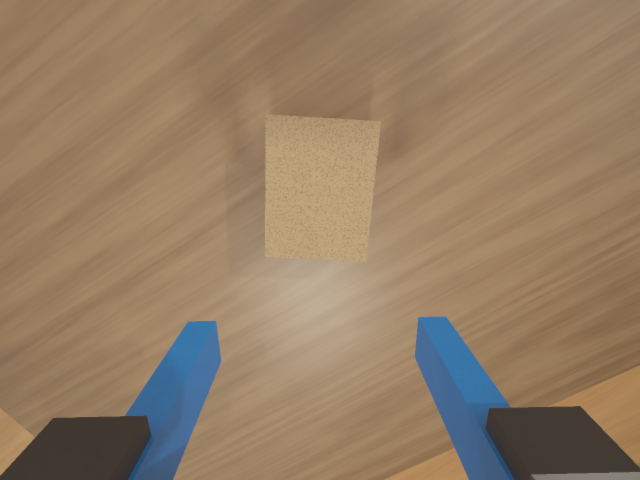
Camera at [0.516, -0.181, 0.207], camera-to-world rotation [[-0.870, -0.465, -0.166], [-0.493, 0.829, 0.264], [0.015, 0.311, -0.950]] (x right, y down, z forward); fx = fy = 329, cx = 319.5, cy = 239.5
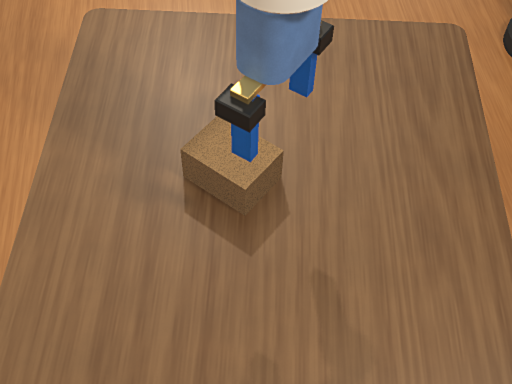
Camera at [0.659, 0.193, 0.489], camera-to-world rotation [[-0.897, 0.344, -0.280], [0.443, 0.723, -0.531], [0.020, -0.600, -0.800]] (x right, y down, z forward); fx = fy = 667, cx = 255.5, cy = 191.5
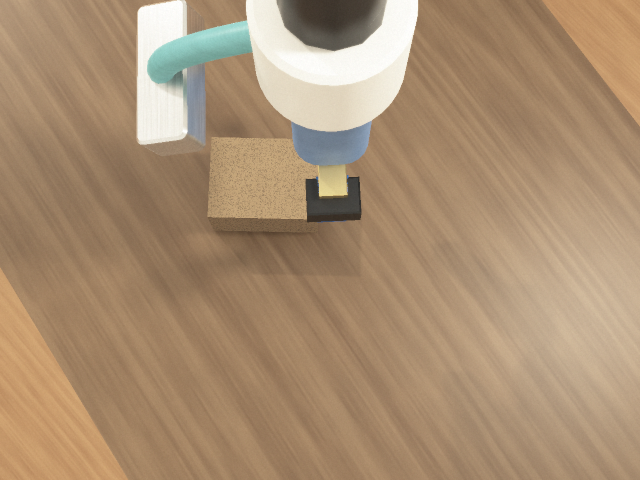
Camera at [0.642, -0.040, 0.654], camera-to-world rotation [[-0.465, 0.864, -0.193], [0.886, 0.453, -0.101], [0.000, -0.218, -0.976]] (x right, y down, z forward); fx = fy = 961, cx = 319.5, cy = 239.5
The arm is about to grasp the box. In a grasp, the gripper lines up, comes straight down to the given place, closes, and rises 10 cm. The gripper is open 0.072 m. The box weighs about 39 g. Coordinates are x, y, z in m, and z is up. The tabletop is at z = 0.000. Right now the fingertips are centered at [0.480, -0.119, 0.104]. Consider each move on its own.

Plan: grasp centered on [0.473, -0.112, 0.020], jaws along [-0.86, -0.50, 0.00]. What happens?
The fingers miss it, and close on air.

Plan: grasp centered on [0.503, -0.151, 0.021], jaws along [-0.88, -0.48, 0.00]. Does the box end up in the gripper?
Yes.

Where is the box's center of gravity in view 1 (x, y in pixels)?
[319, 187]
